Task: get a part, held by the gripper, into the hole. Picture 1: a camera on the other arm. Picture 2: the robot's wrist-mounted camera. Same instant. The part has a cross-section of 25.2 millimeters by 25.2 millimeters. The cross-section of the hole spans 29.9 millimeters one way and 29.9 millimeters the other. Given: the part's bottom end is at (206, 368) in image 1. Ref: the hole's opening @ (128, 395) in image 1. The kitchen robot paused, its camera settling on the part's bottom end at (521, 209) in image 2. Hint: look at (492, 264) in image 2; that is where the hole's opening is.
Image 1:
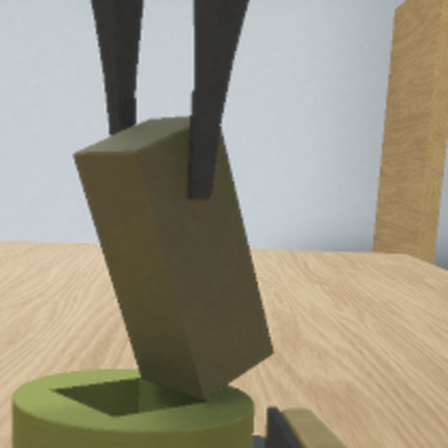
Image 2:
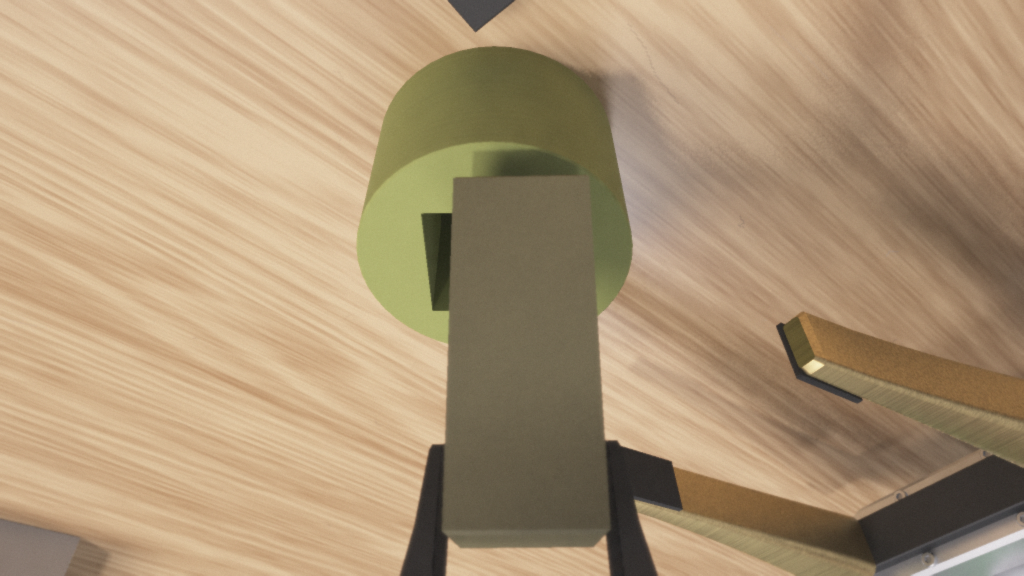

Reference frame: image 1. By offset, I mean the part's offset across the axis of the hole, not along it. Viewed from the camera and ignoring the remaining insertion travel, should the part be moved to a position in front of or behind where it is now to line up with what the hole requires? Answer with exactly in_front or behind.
in_front
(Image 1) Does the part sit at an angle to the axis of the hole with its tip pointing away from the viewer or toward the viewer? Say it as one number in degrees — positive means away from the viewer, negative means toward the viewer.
14.0
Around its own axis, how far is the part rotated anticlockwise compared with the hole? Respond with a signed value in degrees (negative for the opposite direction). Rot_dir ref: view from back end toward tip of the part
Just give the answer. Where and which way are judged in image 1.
1.1
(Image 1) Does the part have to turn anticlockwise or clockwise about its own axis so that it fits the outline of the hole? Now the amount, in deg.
clockwise, 1.1°
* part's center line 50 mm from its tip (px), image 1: (158, 188)
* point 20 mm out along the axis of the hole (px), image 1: (130, 319)
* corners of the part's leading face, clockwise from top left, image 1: (144, 380), (208, 340), (271, 355), (205, 399)
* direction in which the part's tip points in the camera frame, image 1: [0.29, 0.87, 0.40]
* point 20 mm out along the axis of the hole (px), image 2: (491, 328)
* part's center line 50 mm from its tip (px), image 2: (525, 458)
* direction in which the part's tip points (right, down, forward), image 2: [-0.01, -0.91, 0.41]
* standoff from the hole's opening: 6.4 mm
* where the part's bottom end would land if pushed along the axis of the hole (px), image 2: (521, 190)
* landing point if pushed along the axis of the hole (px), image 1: (205, 391)
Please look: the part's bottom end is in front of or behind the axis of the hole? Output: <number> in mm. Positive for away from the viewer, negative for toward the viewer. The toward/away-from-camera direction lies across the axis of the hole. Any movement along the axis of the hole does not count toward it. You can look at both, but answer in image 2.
-20.8
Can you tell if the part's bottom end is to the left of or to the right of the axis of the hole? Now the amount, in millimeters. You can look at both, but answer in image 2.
right, 6.3 mm
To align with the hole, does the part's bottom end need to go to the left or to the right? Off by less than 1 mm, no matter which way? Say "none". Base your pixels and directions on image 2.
left
